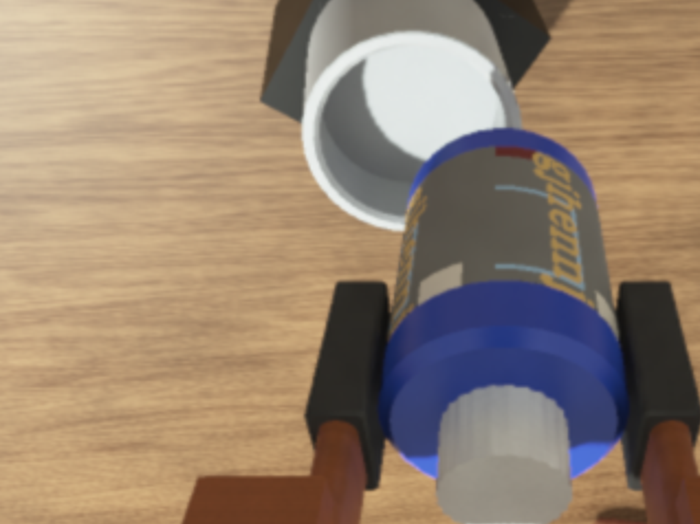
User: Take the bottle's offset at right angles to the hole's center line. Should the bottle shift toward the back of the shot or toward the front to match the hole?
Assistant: Toward the front

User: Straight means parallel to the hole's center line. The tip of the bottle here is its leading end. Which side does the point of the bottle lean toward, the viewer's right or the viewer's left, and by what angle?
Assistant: The viewer's right, 8.2°

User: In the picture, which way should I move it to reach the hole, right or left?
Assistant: left

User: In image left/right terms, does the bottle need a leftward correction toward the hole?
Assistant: Yes

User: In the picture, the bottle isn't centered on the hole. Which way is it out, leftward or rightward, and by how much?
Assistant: Rightward, 15.3 mm
